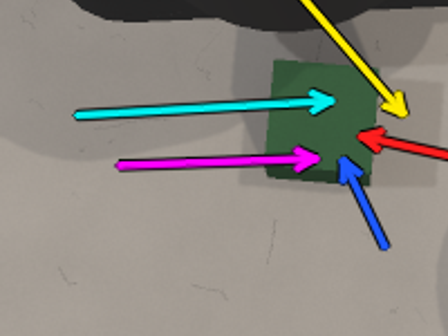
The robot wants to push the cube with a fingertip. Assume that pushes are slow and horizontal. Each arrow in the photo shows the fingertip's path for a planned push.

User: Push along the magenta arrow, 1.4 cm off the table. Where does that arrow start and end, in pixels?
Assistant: From (119, 165) to (315, 158)

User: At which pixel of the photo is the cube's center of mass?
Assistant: (322, 124)

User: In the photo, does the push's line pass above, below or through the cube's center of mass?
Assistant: Below it

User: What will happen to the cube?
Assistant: It slides, and turns counterclockwise by about 35° (seen from above).
